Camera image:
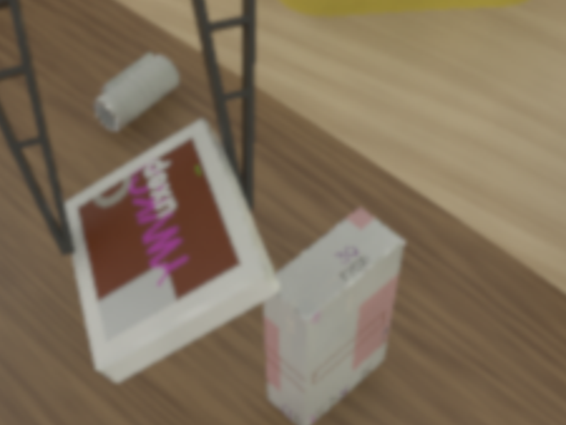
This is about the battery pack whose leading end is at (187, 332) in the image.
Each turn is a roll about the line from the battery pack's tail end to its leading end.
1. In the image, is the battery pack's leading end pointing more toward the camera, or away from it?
Toward

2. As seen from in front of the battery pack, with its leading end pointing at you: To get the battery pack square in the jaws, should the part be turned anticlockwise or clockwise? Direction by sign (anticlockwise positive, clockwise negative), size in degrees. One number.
-23
